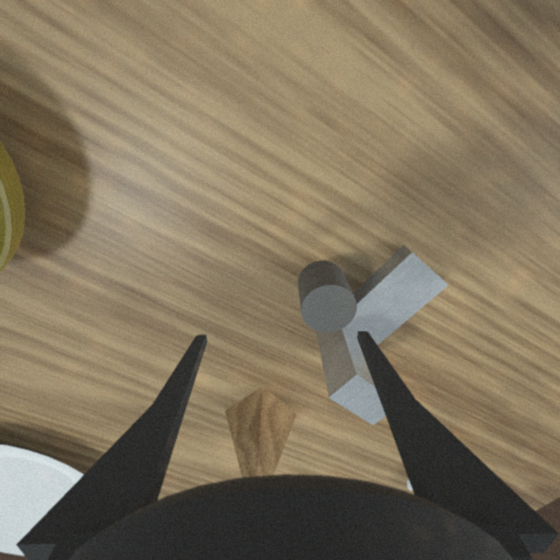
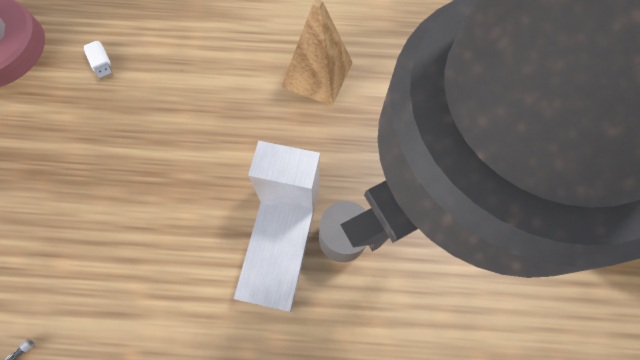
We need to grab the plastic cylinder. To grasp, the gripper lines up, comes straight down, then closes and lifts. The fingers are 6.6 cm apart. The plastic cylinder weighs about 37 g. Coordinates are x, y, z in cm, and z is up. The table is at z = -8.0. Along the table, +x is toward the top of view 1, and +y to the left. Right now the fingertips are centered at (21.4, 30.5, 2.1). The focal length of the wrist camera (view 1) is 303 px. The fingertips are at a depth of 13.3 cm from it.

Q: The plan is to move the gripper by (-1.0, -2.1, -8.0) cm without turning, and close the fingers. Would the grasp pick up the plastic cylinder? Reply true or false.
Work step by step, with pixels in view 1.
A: Open fingertips: (263, 278) and (359, 275)
Their height above the table: 2.1 cm
Way in: clear.
The fingers overlap it by 1.9 cm from their tips.
They only catch its edge, so the first finger pushes it aside.
Answer: false
